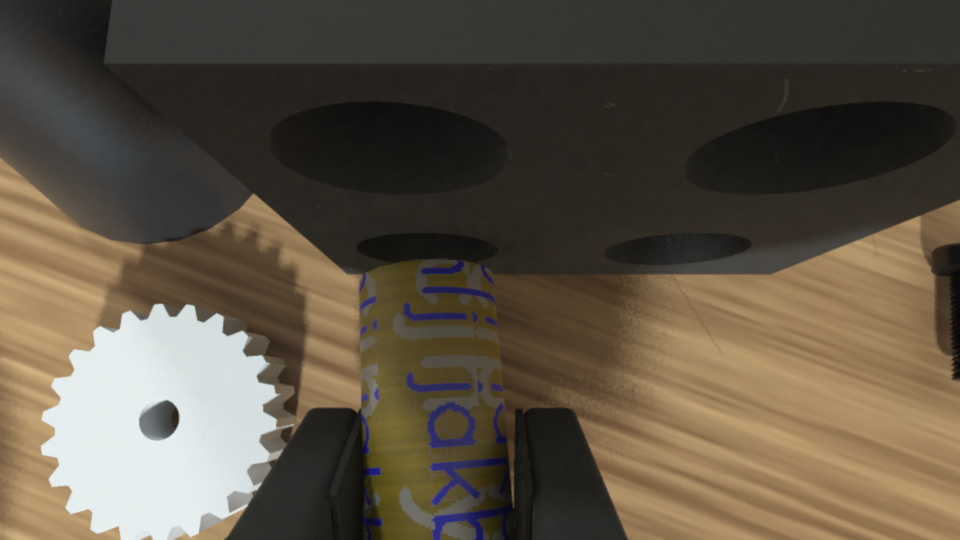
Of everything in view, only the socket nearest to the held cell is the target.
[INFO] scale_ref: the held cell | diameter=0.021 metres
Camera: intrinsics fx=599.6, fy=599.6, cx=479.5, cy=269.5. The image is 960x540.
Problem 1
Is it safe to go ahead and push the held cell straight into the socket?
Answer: No. Tilt the held cell's tail end 4 degrees left and 6 degrees away from the camera, pivoting on its leading end. Shift the held cell 1.9 mm away from the camera. Then push it straight in.
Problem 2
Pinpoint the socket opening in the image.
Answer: (428, 250)
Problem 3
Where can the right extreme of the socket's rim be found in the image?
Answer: (497, 252)
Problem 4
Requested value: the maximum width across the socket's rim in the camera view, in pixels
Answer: 142 px
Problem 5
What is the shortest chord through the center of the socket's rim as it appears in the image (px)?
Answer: 32 px
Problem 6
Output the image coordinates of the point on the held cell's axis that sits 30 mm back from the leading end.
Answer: (437, 478)
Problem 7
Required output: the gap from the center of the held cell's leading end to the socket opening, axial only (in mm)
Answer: 4.9 mm
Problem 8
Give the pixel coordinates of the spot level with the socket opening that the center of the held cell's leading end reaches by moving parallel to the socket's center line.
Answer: (427, 248)
